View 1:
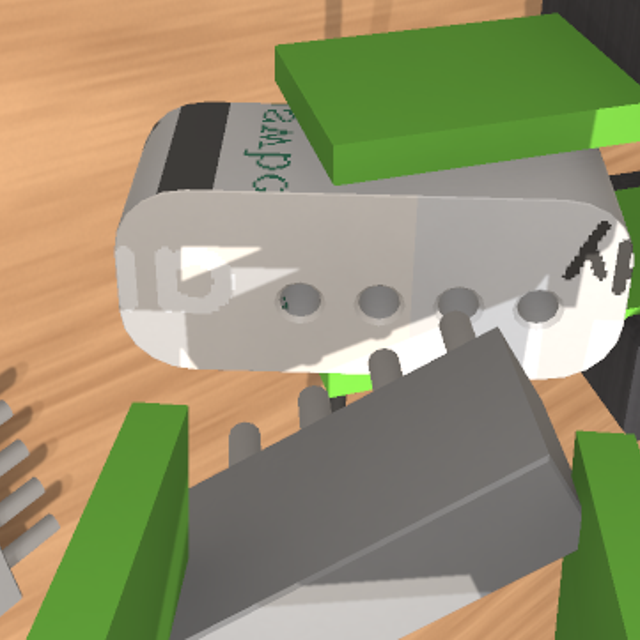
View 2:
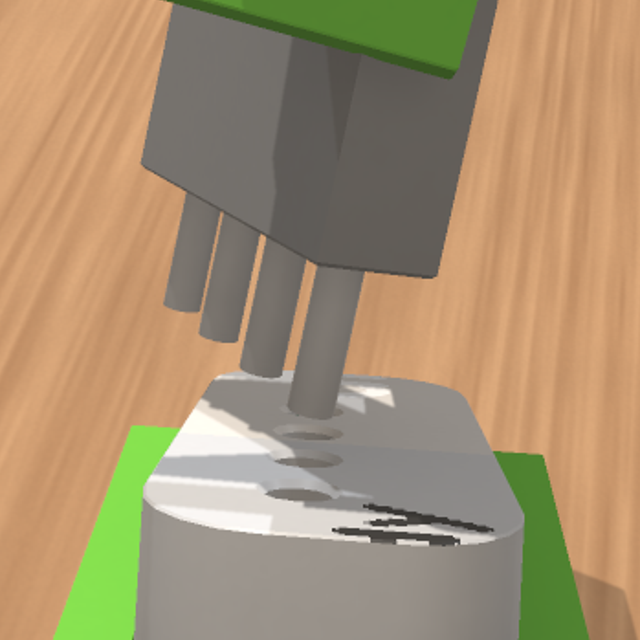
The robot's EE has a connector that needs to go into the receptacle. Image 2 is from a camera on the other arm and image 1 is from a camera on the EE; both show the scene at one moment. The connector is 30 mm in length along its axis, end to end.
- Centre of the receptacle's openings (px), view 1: (419, 306)
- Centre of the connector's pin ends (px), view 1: (348, 380)
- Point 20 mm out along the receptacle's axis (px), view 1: (428, 451)
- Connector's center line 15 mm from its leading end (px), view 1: (363, 475)
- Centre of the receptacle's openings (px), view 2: (306, 444)
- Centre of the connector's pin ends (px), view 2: (238, 353)
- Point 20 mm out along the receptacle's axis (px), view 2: (322, 157)
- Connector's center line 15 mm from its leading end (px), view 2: (279, 160)
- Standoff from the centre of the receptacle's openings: 5 mm
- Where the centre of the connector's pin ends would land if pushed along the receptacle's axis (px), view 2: (234, 418)
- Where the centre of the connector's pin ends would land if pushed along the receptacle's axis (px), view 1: (349, 348)

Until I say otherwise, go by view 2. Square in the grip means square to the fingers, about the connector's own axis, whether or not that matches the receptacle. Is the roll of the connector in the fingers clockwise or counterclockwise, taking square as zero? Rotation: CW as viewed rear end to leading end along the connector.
Counterclockwise

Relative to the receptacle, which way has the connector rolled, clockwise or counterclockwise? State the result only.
Counterclockwise

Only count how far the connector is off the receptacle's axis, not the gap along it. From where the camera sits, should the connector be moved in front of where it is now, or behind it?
in front

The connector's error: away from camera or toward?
Away from the camera.

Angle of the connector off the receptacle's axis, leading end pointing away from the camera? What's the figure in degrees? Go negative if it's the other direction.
6

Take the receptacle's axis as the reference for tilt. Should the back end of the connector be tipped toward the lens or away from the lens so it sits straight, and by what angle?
Away from the lens, 6°

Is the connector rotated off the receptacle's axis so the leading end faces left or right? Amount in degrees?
Left, 9 deg

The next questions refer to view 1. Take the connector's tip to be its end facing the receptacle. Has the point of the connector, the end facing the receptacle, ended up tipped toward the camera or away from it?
Away from it
